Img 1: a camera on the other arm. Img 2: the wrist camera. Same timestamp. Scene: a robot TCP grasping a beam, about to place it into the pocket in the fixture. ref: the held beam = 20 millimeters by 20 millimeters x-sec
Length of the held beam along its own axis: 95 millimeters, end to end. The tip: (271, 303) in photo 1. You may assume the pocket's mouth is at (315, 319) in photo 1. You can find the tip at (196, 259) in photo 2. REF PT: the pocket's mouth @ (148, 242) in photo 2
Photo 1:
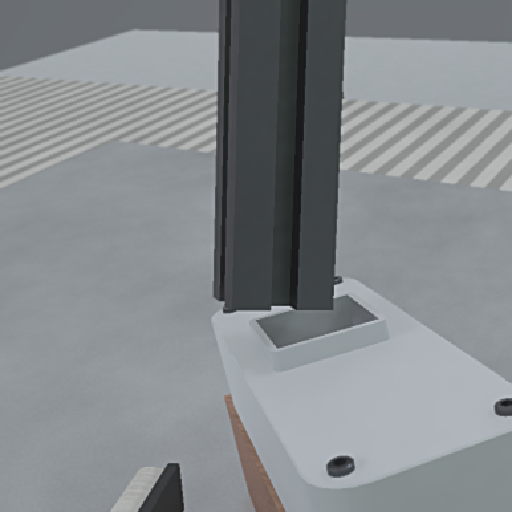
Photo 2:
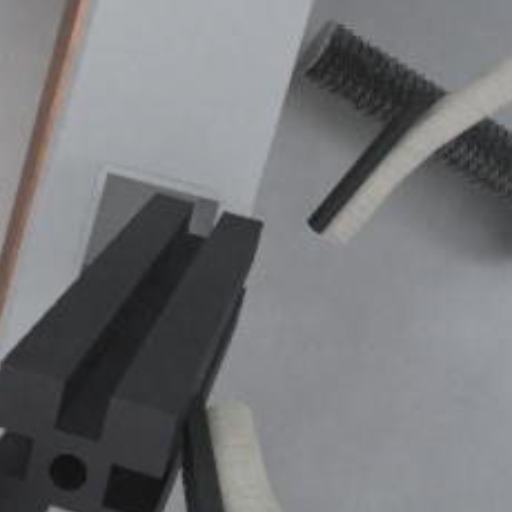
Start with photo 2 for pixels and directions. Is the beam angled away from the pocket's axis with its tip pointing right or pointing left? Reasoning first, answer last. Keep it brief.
Tip at (196, 259)
50 mm back along its center line: (144, 344)
If it were straight, that would be at (249, 337)
The difference has a component of 102.6 px left
At about 6.99 px/mm, that's 102.6 / 6.99 = 14.7 mm
Its tail end leans asin(14.7 / 50) = 17° that way, so its tip points right
Answer: Right
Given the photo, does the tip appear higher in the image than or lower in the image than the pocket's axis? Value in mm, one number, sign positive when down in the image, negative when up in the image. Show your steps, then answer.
Tip at (196, 259), pocket at (148, 242)
Gap along the axis ≈ 6.0 mm
Pushed straight in, it lands at (191, 251)
Its miss has a component of 9.7 px down in the image
Scale that way ≈ 5.3 px/mm
Offset = 9.7 / 5.3 = 1.8 mm
Answer: 1.8
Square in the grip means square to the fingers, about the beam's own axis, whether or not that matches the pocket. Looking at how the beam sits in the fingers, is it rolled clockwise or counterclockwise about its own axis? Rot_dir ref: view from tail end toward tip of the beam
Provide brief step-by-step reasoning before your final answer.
Across its tip, its midline runs from (143, 244) to (250, 274)
Square in the fingers, that would run from (142, 255) to (252, 262)
So it's rolled about 13° clockwise
Answer: Clockwise
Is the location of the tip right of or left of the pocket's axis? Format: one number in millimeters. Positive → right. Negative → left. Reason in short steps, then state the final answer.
Tip at (196, 259), pocket at (148, 242)
Gap along the axis ≈ 6.0 mm
Pushed straight in, it lands at (191, 251)
Its miss has a component of 43.4 px right
Scale that way ≈ 5.37 px/mm
Offset = 43.4 / 5.37 = 8.1 mm
Answer: 8.1
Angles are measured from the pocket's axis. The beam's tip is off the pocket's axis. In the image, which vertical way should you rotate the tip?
Down
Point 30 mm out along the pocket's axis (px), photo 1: (284, 179)
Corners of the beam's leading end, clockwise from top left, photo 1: (212, 297), (304, 297), (333, 310), (232, 310)
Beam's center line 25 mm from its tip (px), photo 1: (275, 180)
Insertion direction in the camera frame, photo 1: [0.15, 0.93, 0.34]
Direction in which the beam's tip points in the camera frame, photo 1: [-0.06, 0.99, 0.14]
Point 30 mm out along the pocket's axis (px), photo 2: (169, 281)
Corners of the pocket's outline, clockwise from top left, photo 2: (107, 172), (220, 201), (187, 312), (76, 283)
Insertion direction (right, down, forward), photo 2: [-0.07, -0.14, 0.99]
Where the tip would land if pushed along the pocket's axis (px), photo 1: (277, 330)
